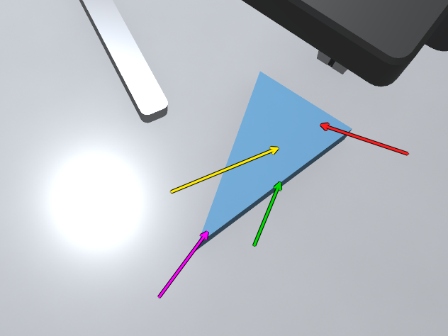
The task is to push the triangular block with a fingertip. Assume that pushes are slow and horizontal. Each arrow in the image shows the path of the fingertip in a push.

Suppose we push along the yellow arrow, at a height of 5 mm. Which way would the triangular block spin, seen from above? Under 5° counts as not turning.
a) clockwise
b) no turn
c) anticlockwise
c
